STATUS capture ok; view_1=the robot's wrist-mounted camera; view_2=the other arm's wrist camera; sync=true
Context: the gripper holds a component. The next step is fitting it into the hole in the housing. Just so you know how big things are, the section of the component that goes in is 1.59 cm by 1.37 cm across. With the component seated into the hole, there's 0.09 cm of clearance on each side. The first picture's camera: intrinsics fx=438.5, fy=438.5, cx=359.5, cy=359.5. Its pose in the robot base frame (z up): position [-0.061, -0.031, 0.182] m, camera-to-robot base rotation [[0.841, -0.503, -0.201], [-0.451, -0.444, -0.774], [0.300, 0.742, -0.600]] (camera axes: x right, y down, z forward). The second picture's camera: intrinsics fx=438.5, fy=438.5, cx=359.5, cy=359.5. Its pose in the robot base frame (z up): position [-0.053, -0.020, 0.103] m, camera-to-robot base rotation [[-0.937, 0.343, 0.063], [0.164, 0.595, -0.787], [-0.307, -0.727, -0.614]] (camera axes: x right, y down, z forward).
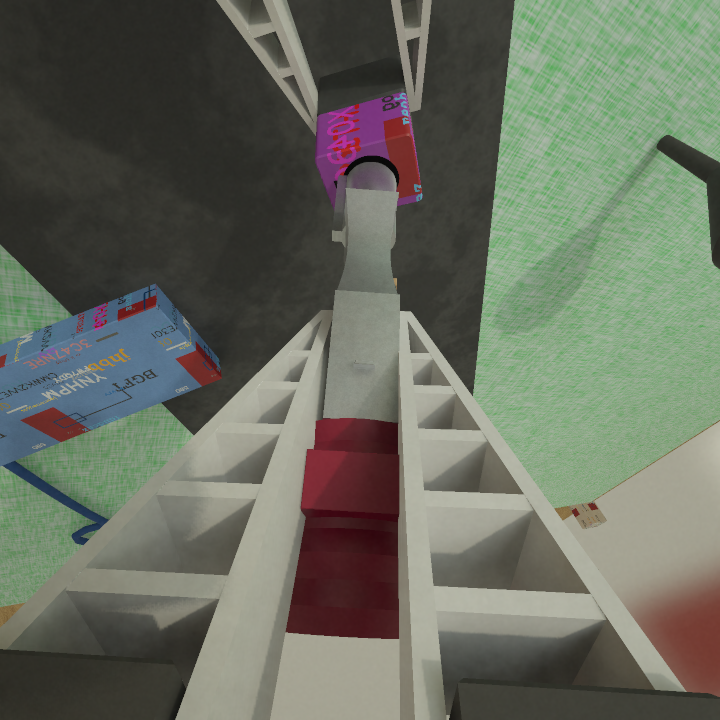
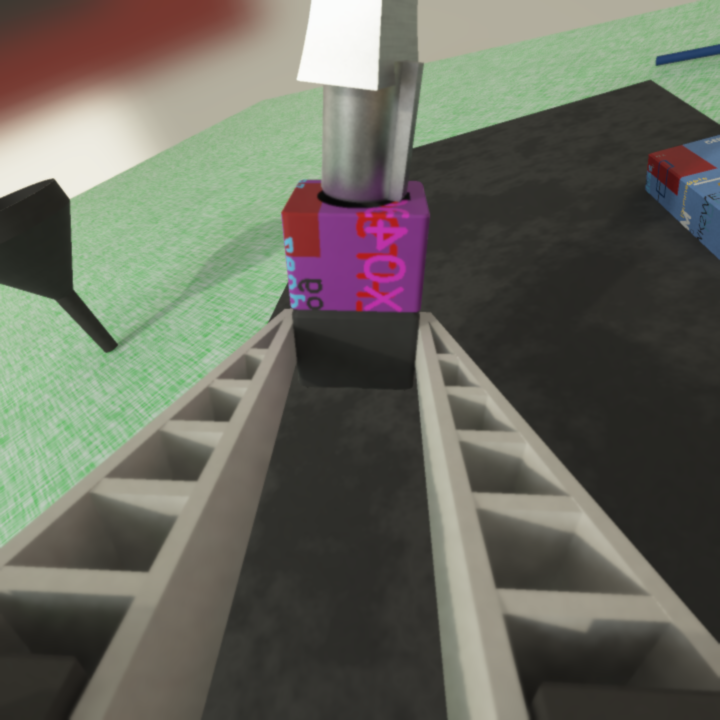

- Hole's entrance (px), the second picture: (357, 195)
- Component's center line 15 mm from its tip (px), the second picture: (363, 99)
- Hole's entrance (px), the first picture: (371, 180)
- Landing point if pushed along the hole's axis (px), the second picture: (357, 195)
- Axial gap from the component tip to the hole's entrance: 0.8 mm
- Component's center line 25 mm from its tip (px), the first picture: (367, 250)
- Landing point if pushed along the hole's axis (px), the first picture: (371, 181)

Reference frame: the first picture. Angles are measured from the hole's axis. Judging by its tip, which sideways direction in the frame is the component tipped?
Right

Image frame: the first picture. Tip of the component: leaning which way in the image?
Right

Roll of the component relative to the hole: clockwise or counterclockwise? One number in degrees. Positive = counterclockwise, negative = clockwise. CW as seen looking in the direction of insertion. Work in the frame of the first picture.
-17.7
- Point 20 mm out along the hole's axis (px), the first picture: (373, 233)
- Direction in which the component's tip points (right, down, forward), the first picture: [0.05, -0.87, 0.50]
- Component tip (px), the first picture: (371, 182)
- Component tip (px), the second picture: (357, 191)
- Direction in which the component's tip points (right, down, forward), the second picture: [-0.07, 0.79, 0.61]
